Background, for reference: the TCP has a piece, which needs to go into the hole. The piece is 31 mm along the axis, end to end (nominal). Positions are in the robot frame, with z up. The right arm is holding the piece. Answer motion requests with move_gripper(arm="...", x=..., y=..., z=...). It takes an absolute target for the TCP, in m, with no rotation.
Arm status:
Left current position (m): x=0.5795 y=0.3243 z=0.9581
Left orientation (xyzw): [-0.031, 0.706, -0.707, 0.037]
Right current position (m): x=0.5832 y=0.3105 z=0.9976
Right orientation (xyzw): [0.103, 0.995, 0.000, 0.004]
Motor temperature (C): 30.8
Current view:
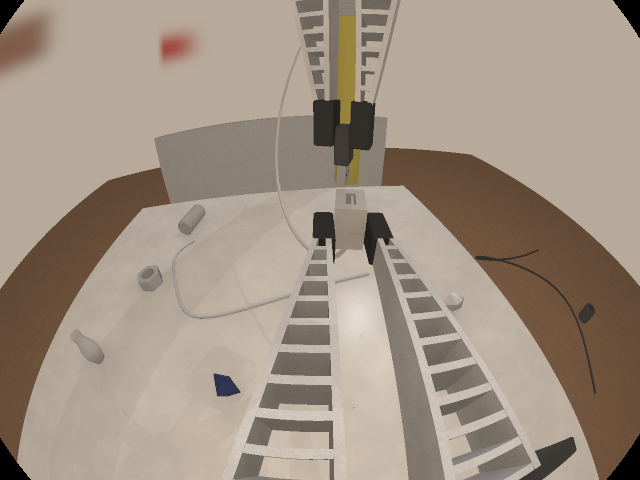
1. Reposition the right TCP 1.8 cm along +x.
move_gripper(arm="right", x=0.6012, y=0.3105, z=0.9976)
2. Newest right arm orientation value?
[0.103, 0.995, 0.000, 0.004]
